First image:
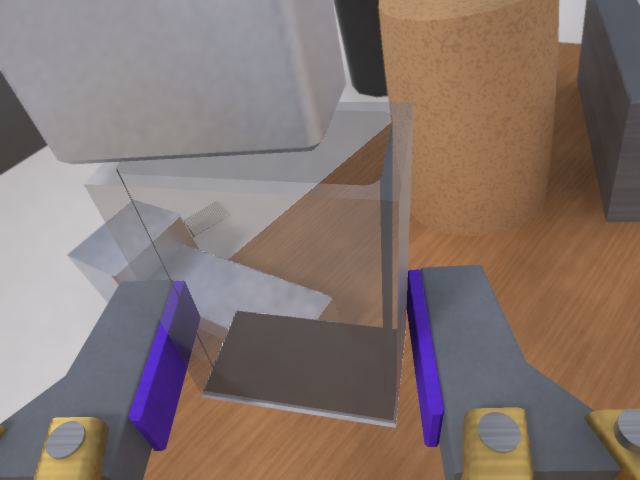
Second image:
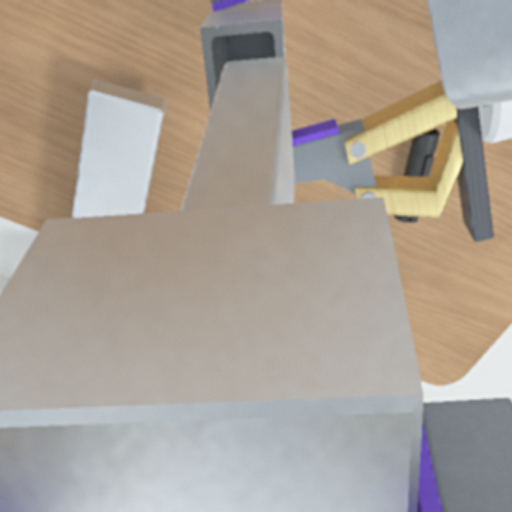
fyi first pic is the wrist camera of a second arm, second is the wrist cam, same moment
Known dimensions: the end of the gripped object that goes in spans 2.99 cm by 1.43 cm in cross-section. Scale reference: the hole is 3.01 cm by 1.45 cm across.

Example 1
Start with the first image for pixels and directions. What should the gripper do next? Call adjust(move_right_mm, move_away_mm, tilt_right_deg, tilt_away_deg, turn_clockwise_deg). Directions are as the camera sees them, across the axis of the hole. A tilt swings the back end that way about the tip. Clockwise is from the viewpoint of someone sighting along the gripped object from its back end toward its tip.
adjust(5.2, 0.3, 4, -4, 0)
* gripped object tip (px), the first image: x=205, y=127
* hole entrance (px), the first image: x=256, y=141
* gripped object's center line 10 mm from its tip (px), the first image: x=169, y=34
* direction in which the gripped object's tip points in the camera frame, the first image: [0.19, 0.75, 0.64]
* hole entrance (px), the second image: x=248, y=102
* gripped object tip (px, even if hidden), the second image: x=260, y=124
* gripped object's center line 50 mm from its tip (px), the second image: x=247, y=220
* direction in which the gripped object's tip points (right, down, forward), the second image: [0.05, -0.61, 0.79]
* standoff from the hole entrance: 3.3 mm
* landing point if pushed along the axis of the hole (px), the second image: x=261, y=120
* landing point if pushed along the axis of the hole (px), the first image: x=213, y=153
